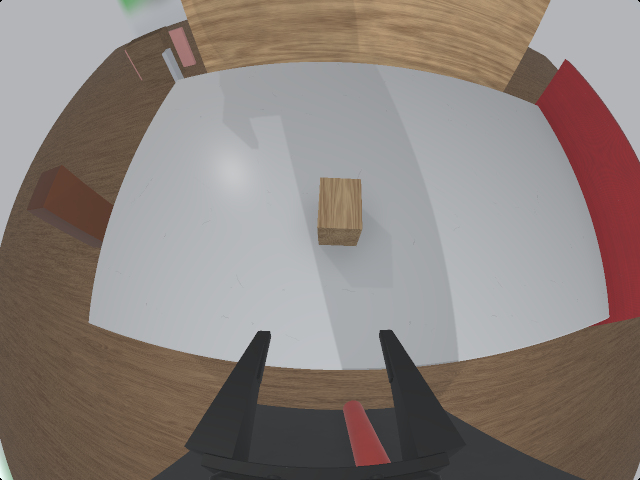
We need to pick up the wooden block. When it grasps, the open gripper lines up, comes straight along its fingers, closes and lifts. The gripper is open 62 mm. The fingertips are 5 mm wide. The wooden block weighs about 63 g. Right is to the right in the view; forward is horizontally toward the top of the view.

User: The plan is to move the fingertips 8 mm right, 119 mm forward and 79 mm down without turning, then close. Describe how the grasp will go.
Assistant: It's held firmly, and lifts cleanly.

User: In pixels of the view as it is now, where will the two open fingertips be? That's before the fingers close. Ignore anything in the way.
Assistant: (301, 208) and (362, 208)

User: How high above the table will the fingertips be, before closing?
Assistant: 30 mm
